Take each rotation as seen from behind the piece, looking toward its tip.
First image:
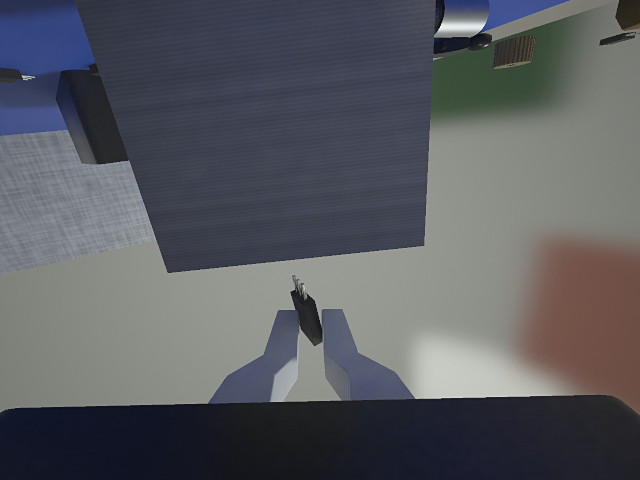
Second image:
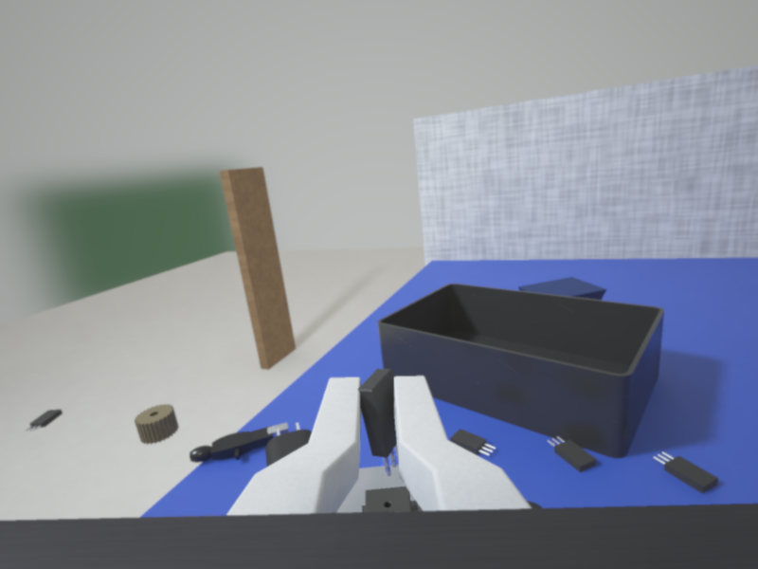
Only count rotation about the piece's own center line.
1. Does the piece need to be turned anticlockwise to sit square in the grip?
yes
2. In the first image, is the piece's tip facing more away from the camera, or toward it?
toward
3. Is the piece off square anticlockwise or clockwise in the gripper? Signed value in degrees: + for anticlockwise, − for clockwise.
-27
